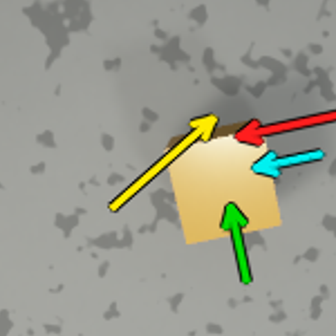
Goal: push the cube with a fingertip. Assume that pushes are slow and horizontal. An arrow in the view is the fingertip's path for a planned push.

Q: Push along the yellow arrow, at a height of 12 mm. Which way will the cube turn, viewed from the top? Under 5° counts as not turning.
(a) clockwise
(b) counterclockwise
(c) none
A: a
